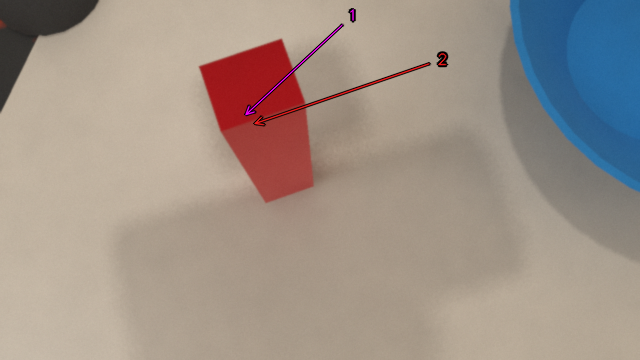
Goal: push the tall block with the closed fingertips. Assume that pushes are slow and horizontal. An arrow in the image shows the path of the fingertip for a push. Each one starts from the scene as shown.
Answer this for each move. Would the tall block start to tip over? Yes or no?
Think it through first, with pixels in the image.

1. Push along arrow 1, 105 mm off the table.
Center of mass: (271, 142)
Path: (342, 25) to (246, 114)
The push is 105 mm up, and the edge of the base is 14 mm past the center of mass.
Tipping takes table friction over about 0.1, and most tables have more.
Answer: Yes

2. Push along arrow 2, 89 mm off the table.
Center of mass: (271, 142)
Path: (429, 63) to (255, 123)
The push is 89 mm up, and the edge of the base is 12 mm past the center of mass.
Tipping takes table friction over about 0.1, and most tables have more.
Answer: Yes
